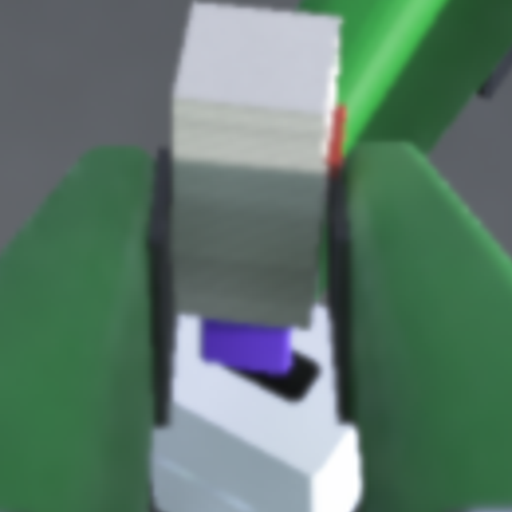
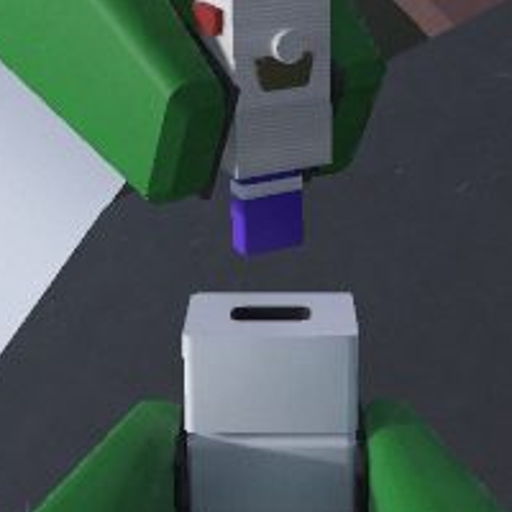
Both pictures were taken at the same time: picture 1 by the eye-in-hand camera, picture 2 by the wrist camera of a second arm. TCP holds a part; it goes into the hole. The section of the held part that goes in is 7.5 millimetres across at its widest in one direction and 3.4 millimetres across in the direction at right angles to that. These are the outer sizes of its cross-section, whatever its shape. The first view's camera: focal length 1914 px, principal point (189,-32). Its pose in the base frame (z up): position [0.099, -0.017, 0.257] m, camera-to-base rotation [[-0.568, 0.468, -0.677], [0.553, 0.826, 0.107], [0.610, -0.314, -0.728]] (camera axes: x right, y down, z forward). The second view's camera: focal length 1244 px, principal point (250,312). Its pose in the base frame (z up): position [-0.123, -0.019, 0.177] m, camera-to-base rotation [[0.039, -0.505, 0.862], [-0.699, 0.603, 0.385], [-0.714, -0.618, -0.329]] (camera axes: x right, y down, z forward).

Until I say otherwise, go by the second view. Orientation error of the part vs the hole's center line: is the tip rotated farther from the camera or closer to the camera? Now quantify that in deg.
Farther, 6°
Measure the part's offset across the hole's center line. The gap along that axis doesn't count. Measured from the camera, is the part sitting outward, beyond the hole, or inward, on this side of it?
Outward
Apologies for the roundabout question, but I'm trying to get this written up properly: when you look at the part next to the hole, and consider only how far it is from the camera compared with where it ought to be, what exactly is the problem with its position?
It's too far from the camera
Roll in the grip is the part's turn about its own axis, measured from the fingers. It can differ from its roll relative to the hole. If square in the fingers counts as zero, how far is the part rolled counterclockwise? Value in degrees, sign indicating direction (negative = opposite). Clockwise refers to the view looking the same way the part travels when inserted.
-7
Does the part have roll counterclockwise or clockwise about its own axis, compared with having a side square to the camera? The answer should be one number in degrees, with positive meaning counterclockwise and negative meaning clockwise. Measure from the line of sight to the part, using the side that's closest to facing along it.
24
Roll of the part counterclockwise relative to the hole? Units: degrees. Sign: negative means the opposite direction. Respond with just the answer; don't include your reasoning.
25
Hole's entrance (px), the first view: (268,363)
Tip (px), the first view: (245,352)
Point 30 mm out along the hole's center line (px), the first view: (256,147)
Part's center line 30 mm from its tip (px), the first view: (256,100)
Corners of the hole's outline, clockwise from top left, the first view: (240,323), (323,366), (297,405), (213,360)
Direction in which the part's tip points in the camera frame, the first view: [-0.01, 0.75, 0.66]
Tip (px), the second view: (268,245)
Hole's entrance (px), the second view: (270,313)
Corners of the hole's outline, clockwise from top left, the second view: (233,307), (308,306), (309,319), (232,320)
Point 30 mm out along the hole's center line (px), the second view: (268,42)
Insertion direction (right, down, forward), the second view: [0.01, 0.94, 0.33]
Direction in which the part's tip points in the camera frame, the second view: [0.03, 0.91, 0.42]
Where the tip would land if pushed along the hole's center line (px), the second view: (268,303)
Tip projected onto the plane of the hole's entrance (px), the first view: (248,396)
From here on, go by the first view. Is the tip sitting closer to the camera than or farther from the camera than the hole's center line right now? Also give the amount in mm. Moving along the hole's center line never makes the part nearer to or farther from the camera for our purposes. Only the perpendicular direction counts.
Closer, 3.1 mm
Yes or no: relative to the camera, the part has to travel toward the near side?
No
